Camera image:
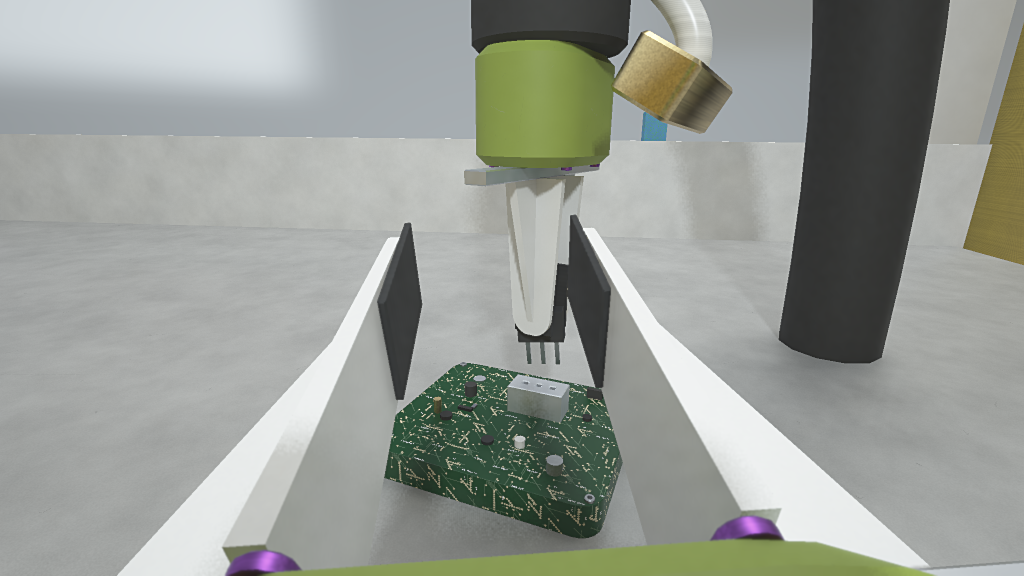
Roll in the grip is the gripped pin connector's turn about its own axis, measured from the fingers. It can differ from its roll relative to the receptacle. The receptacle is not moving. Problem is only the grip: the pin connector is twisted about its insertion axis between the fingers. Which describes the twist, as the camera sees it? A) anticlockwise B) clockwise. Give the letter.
A
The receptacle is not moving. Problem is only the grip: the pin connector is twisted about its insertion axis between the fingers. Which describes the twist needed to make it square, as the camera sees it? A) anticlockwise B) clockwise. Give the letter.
B
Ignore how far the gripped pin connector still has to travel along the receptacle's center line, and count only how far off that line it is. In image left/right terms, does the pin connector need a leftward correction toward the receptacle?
Yes
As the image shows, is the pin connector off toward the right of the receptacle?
Yes
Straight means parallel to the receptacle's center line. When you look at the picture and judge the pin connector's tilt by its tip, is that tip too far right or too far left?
The tip is too far right.
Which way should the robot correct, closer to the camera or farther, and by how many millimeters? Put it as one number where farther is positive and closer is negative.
-4.9 mm
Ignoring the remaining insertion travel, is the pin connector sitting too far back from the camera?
Yes.
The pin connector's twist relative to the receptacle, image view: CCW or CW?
CCW
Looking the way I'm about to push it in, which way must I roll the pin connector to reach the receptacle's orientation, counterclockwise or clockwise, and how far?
Clockwise, 11°.
